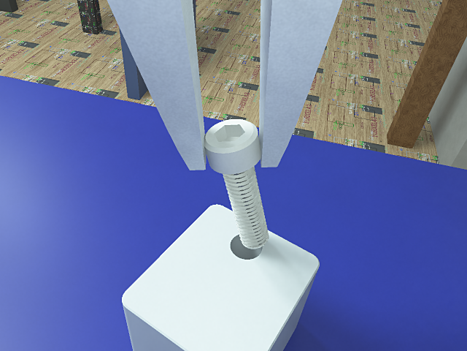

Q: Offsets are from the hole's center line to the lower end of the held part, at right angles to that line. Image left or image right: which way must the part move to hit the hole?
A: Image left

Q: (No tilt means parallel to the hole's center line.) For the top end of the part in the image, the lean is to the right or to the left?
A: left

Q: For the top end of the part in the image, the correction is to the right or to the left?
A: right

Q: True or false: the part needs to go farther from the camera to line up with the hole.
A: False
